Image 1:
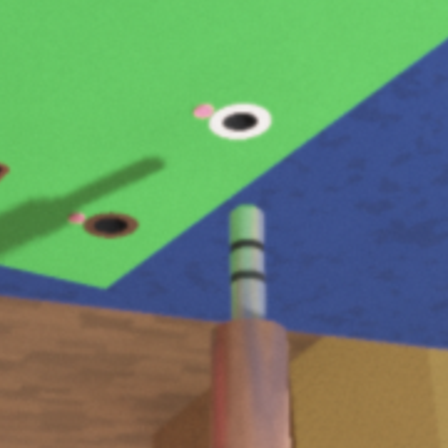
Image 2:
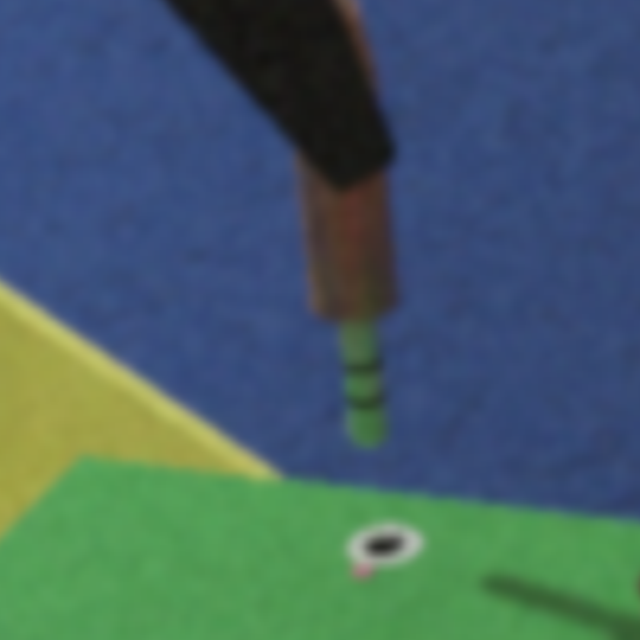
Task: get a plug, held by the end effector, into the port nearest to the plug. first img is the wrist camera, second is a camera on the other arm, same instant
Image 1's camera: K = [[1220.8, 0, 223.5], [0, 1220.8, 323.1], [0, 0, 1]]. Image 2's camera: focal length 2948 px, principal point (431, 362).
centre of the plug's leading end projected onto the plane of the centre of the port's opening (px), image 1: (240, 121)
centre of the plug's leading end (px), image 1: (246, 210)
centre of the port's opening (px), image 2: (384, 545)
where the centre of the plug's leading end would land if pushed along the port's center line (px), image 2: (384, 545)
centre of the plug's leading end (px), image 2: (371, 439)
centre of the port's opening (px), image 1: (240, 121)
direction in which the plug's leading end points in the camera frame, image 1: [0.00, -0.93, 0.37]
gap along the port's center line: 11.0 mm
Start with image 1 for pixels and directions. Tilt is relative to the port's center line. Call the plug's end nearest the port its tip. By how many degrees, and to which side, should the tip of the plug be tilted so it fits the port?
3° to the left
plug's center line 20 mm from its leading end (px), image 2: (349, 241)
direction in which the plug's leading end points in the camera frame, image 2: [0.08, 0.86, 0.50]
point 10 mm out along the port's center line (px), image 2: (372, 449)
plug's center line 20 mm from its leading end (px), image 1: (249, 389)
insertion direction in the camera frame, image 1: [-0.06, -0.92, 0.39]
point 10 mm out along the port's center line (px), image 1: (246, 202)
